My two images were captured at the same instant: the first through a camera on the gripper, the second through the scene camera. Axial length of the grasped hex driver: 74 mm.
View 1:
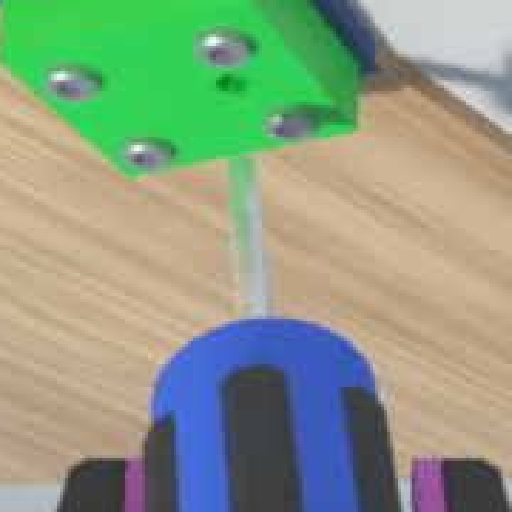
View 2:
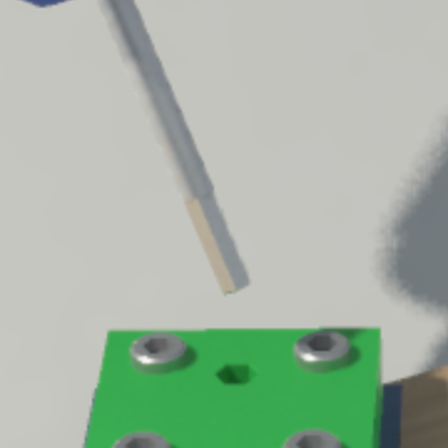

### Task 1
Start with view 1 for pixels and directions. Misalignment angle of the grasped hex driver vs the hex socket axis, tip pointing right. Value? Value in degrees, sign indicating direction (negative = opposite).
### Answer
-5
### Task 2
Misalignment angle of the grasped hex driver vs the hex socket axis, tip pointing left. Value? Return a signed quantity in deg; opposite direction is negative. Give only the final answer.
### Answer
5
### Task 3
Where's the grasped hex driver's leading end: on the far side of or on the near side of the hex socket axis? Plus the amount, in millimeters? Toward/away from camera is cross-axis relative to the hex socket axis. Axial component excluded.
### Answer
0.0 mm
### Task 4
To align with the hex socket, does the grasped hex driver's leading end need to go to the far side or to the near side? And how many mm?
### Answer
0.0 mm
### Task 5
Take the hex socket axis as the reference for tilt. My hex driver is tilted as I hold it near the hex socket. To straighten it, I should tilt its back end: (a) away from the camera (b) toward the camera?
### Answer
a
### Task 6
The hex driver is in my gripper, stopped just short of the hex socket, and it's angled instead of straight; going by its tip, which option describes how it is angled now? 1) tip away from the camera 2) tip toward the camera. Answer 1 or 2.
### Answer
1
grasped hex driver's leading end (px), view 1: [240, 165]
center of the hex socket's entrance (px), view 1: [234, 84]
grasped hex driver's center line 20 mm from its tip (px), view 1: [252, 290]
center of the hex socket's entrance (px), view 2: [236, 373]
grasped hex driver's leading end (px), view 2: [237, 288]
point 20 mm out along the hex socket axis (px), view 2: [228, 195]
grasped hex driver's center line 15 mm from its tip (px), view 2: [177, 147]
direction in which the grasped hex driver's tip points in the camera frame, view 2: [0.36, 0.92, 0.15]
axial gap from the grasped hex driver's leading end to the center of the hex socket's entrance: 9.2 mm
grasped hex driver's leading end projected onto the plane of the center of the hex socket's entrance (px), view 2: [241, 368]
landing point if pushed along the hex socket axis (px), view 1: [243, 85]
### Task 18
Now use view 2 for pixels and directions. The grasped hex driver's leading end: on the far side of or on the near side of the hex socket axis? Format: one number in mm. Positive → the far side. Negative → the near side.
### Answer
0.8
